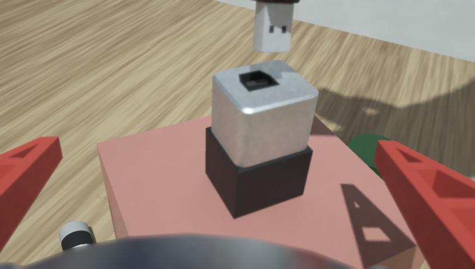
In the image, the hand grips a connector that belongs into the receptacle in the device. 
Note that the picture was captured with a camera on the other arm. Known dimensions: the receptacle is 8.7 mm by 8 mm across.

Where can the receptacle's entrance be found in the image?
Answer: [256, 80]
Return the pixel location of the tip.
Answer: [268, 50]
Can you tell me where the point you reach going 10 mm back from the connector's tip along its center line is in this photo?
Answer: [272, 10]
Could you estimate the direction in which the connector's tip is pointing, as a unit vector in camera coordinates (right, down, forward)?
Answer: [-0.06, 0.93, 0.35]
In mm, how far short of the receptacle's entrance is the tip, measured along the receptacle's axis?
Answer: 11.0 mm
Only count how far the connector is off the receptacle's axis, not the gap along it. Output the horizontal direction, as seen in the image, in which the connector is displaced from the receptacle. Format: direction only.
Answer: right
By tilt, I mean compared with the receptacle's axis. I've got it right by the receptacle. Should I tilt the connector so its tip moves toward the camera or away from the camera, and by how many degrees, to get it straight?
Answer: Tip away from the camera, 18.4°
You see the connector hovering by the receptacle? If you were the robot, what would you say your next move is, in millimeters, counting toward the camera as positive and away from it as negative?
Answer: -3.0 mm
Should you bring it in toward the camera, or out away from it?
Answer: Out away from it
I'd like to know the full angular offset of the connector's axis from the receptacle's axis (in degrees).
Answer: 18.5
